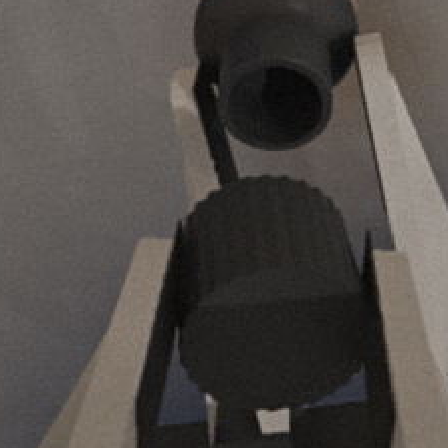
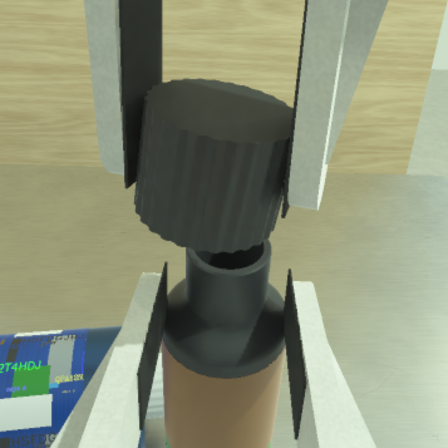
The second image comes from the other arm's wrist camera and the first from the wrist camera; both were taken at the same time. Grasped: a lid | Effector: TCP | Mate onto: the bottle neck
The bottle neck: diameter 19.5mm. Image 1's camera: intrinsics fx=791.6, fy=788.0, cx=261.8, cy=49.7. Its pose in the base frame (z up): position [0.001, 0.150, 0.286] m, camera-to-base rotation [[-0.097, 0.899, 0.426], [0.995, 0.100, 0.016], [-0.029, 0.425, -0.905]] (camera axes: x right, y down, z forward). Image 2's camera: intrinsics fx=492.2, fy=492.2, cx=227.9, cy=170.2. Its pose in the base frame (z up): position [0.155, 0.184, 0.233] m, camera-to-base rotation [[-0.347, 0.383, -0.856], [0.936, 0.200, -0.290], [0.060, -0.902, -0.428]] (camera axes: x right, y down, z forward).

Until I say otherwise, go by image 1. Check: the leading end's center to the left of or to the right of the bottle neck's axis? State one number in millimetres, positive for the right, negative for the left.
-2
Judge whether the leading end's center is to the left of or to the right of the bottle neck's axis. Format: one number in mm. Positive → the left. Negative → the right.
2
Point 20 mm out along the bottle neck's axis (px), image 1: (274, 185)
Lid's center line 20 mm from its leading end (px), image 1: (277, 342)
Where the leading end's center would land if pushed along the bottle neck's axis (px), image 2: (204, 282)
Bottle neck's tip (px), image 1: (275, 106)
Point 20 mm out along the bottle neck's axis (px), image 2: (233, 169)
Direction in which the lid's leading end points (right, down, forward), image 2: [-0.18, 0.86, 0.47]
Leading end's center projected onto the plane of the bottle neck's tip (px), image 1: (264, 166)
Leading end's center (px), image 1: (262, 243)
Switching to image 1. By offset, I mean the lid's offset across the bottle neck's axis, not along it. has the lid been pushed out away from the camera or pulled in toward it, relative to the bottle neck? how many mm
pushed out away from the camera, 13 mm
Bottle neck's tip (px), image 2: (228, 245)
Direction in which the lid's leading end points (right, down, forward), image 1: [-0.10, -0.45, 0.89]
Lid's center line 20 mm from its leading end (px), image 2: (224, 107)
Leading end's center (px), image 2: (206, 207)
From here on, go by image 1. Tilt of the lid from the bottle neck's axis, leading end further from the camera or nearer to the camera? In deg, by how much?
Further, 5°
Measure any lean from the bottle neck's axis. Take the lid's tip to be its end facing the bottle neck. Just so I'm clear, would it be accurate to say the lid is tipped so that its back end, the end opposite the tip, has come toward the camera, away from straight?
Yes
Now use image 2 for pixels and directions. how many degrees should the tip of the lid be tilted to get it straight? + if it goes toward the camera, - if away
-3°
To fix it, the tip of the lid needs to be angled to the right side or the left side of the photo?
It needs to be angled to the right side.
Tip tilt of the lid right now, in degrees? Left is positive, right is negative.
+8°
